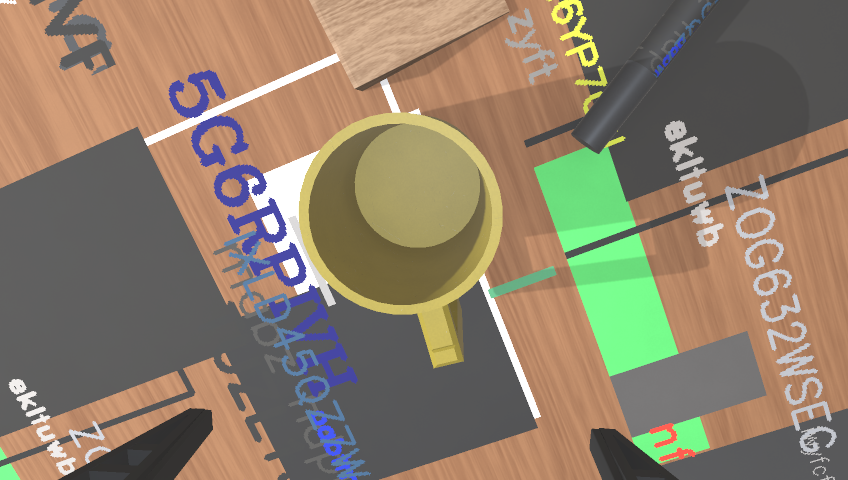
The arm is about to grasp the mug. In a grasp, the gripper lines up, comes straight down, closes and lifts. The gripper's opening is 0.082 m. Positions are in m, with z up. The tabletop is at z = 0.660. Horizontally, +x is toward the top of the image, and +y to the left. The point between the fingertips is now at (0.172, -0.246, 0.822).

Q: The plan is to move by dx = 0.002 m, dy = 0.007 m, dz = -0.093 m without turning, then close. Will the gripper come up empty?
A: No.

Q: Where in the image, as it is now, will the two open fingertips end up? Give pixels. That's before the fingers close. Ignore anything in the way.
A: (300, 285) and (512, 292)

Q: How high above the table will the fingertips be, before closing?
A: 0.069 m

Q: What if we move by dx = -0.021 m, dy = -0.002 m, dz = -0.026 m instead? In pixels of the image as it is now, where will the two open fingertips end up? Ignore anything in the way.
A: (268, 436) and (568, 452)
